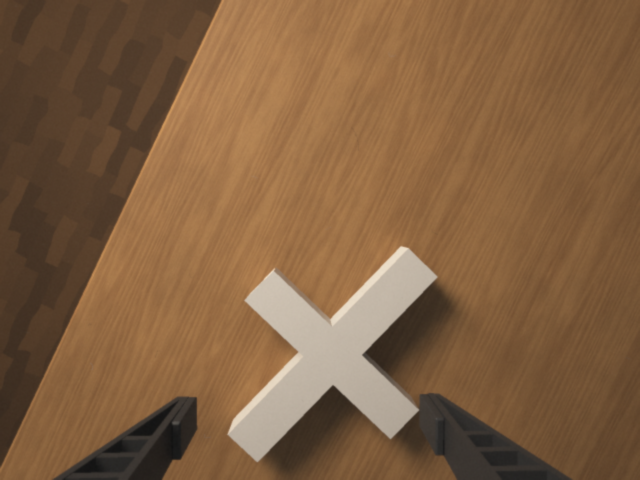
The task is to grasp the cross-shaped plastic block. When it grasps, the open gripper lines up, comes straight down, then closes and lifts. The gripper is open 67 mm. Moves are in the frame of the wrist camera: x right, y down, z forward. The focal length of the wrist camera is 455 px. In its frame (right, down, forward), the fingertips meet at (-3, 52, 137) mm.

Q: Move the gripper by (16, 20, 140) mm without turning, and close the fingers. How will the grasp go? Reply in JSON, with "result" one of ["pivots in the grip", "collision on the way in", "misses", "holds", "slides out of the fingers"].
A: {"result": "holds"}

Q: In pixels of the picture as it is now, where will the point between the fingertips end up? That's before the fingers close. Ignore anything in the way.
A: (340, 357)

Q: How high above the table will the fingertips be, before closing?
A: 11 mm
